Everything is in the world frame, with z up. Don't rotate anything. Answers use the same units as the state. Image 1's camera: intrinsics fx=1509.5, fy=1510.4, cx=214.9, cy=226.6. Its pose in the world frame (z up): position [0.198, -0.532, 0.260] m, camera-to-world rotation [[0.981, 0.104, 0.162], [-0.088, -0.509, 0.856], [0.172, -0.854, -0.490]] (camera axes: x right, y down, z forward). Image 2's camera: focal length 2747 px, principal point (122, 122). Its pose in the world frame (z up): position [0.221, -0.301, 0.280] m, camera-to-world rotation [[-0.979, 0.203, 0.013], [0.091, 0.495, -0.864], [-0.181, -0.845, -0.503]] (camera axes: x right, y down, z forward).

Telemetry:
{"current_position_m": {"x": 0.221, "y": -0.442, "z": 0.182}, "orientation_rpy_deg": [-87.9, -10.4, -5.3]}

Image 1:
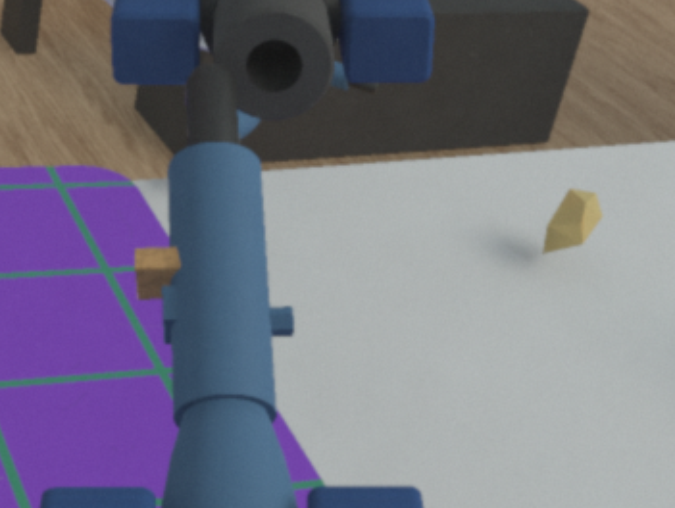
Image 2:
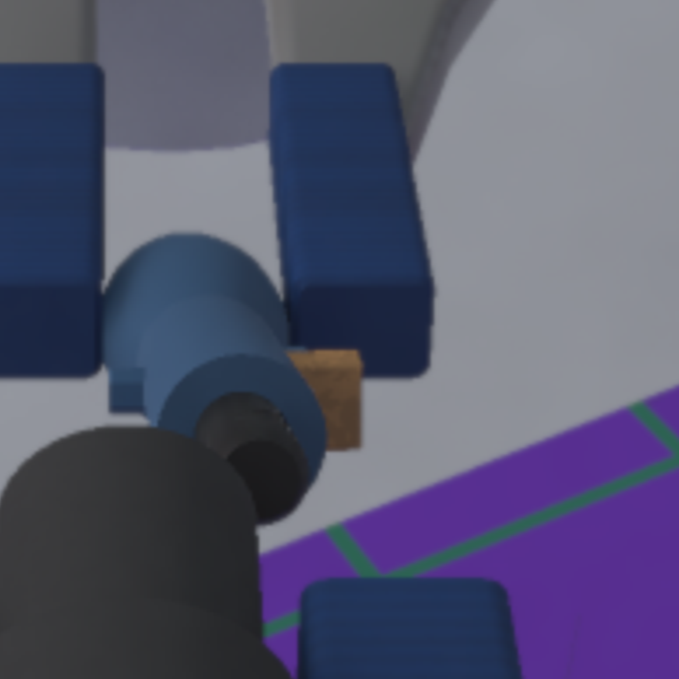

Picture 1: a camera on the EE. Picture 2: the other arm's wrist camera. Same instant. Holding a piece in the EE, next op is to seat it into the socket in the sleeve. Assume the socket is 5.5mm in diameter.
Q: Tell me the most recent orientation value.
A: [-87.9, -10.4, -5.3]
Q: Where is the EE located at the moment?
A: {"x": 0.221, "y": -0.442, "z": 0.182}
